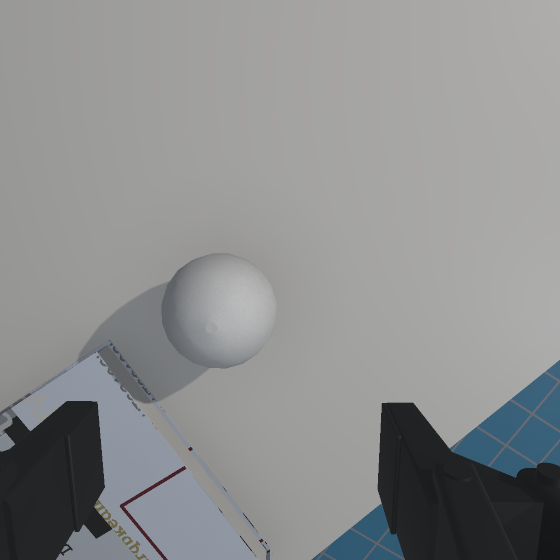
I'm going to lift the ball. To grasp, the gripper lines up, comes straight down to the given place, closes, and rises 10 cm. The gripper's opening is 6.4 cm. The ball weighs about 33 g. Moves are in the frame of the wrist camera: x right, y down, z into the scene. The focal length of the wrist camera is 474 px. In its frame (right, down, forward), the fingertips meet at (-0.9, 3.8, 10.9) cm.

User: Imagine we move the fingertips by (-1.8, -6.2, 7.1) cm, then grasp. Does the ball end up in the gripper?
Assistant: No.

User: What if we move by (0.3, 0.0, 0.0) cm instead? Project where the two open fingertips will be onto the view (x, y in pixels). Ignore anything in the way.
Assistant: (113, 445) and (392, 447)

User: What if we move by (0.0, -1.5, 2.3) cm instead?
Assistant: (132, 361) and (362, 362)

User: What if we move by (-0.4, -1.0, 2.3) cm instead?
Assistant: (118, 381) and (348, 382)

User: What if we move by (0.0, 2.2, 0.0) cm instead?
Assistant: (101, 539) and (379, 541)
